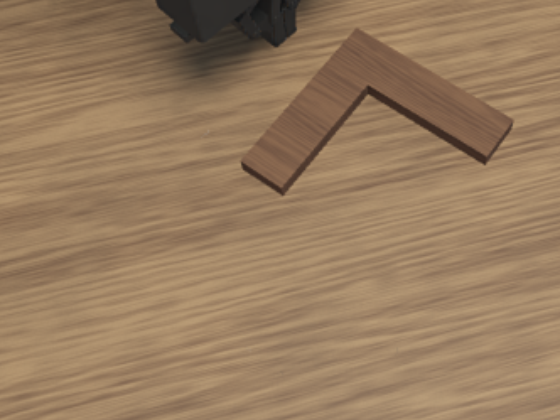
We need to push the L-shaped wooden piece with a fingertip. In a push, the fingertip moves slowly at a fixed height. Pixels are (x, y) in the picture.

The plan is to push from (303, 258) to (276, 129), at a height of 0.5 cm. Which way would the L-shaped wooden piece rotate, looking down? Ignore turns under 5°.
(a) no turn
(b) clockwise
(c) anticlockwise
b
